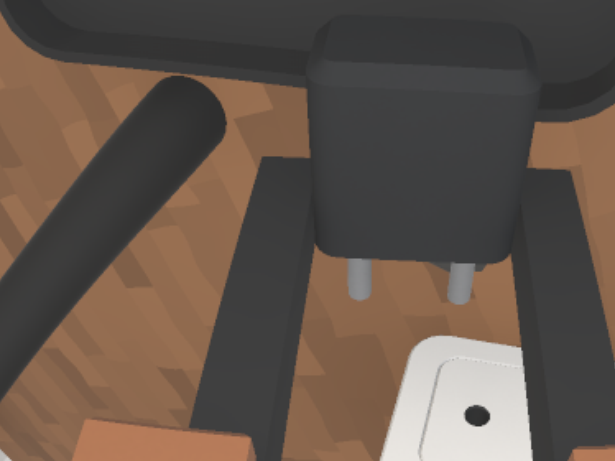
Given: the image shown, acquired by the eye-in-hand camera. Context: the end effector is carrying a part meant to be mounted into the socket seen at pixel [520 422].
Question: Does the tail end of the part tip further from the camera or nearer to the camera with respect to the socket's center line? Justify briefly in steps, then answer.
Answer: If it were straight, the part would be seen about 45° from end-on
It's seen about 42° from end-on
Its tail end leans 45 - 42 = 3° nearer to the camera, so its tip points further from the camera
=> Nearer

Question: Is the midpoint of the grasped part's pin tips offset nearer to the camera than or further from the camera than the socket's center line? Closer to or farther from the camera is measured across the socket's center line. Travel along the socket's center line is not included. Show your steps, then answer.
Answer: Tip at [409, 295], socket at [520, 422]
Gap along the axis ≈ 30.0 mm
Pushed straight in, it lands at [403, 391]
Its miss has a component of 13.5 px further from the camera
Scale that way ≈ 3.62 px/mm
Offset = 13.5 / 3.62 = 3.7 mm
=> Further

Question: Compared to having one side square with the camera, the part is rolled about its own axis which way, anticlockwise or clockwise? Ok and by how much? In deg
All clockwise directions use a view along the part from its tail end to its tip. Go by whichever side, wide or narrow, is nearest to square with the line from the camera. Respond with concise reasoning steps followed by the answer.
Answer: Across its tip, its midline runs from [348, 293] to [469, 298]
Square to the camera, that would run from [349, 291] to [469, 299]
So it's rolled about 2° anticlockwise
=> Anticlockwise, 2°

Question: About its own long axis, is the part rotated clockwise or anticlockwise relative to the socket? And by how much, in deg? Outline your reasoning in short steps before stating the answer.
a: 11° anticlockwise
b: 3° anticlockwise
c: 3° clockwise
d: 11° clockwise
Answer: Across its tip, its midline runs from [348, 293] to [469, 298]
Matched to the socket, that would run from [350, 284] to [468, 306]
So it's rolled about 11° anticlockwise
=> a

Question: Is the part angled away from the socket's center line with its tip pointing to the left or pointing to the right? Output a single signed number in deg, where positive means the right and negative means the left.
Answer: -1
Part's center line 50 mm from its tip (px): [423, 65]
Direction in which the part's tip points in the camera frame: [-0.04, 0.75, 0.66]
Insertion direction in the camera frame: [-0.03, 0.79, 0.61]
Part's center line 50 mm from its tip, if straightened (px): [422, 55]
